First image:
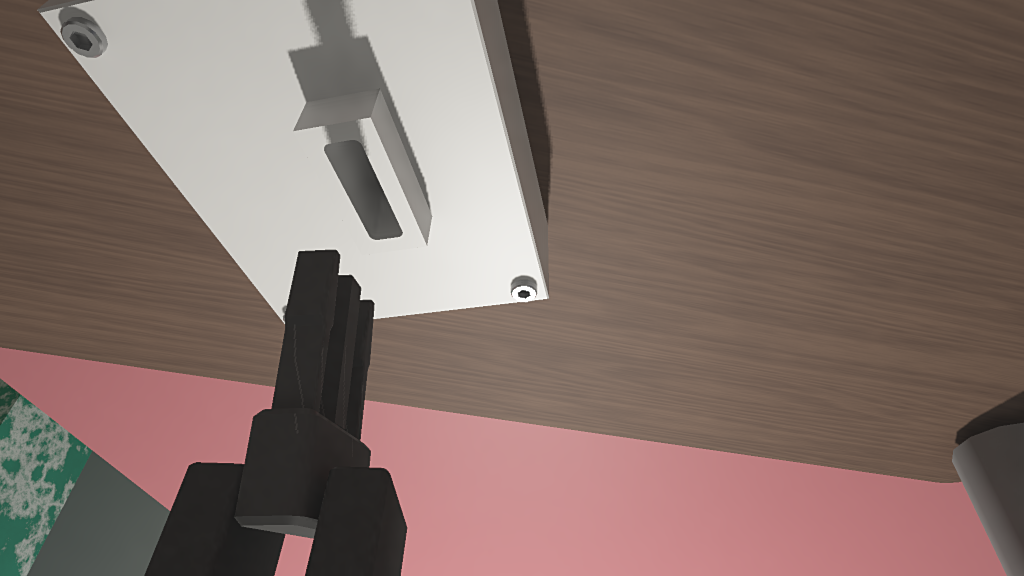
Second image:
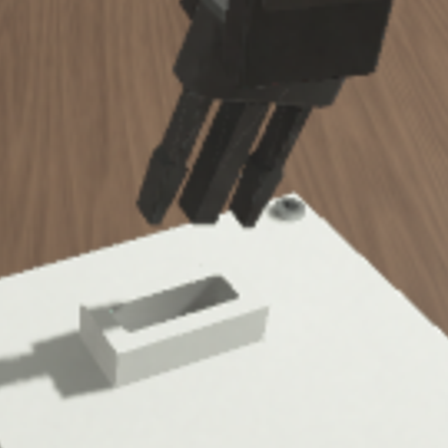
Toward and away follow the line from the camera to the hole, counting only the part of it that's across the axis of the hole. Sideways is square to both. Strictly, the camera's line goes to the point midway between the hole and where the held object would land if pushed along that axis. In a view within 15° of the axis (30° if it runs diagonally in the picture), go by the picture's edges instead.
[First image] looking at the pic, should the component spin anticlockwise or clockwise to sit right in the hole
anticlockwise

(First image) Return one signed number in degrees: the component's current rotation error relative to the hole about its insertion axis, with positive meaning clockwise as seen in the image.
7.0

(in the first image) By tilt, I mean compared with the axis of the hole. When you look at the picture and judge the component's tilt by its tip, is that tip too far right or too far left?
The tip is too far left.

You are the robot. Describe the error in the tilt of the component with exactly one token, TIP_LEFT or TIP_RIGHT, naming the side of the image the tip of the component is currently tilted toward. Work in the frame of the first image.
TIP_LEFT

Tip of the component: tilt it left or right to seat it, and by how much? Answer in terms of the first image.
Right by 7.4°

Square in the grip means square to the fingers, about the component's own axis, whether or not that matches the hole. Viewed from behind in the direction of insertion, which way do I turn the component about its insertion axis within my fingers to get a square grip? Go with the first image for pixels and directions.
Clockwise

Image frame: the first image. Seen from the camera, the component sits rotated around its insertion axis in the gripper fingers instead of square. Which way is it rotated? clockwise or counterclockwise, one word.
counterclockwise

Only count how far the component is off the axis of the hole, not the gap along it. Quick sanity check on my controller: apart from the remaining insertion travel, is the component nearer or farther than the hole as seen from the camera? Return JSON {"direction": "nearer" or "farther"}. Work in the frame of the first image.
{"direction": "farther"}

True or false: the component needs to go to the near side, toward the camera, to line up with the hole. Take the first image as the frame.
True

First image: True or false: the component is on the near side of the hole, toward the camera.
False

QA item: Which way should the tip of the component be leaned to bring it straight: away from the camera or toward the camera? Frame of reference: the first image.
The tip should be leaned 13.8° away from the camera.

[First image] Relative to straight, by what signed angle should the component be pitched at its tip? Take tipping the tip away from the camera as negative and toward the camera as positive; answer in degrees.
-13.8°

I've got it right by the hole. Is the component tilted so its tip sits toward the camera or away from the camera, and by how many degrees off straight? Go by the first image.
Tip toward the camera, 13.8°
